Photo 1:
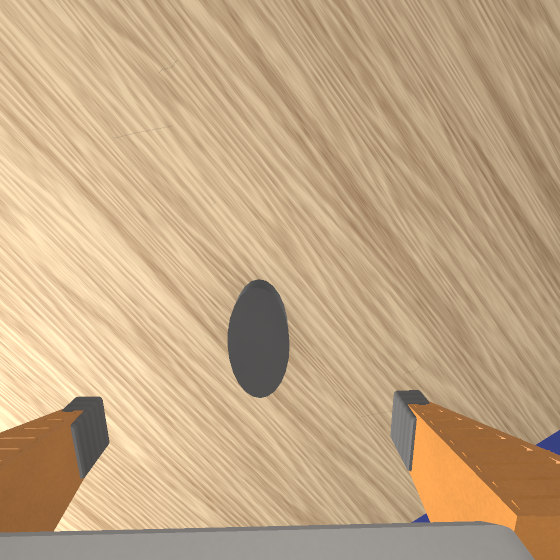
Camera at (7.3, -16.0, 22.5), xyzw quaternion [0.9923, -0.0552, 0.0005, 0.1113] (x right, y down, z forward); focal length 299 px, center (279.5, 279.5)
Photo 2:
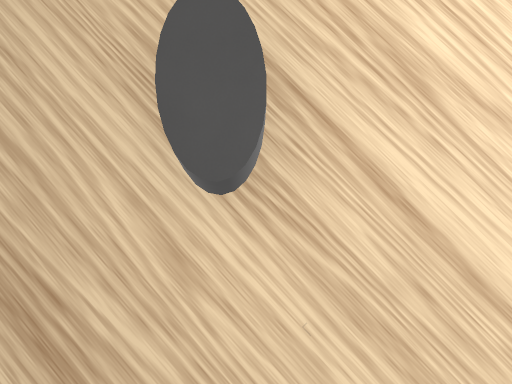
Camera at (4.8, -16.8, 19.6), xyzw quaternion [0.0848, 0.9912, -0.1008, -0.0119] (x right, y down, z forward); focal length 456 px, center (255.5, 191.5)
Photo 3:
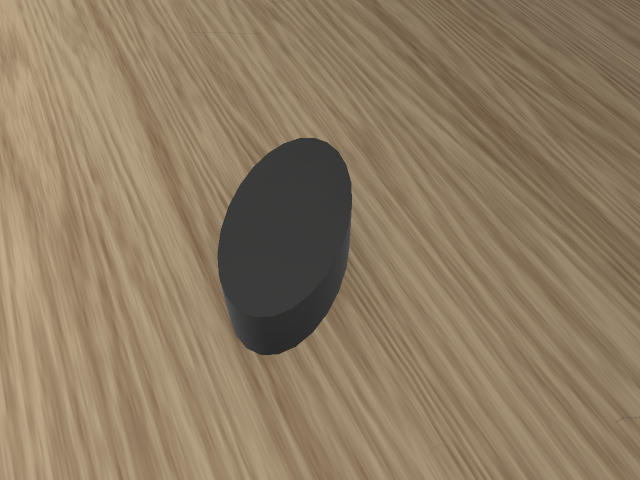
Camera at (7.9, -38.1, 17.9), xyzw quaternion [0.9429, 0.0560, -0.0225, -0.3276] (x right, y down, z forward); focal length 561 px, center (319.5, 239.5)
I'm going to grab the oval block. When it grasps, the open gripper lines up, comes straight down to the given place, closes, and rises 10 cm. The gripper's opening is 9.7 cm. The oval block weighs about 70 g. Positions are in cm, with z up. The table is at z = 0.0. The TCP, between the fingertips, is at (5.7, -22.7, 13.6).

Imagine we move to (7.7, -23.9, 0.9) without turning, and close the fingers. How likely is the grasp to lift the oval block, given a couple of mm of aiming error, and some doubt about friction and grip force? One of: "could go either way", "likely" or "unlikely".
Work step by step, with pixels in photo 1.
Open fingertips: (228, 317) and (355, 315)
Their height above the table: 0.9 cm
Way in: clear.
The fingers overlap it by 1.7 cm from their tips.
Width at the pads: 4.2 cm
Once gripped, the pads press on it about 10° from head-on.
Weight: about 70 g
Center of mass: (259, 337), 1.5 cm horizontally from the middle of where it's gripped
The pads can hold that.
Answer: likely
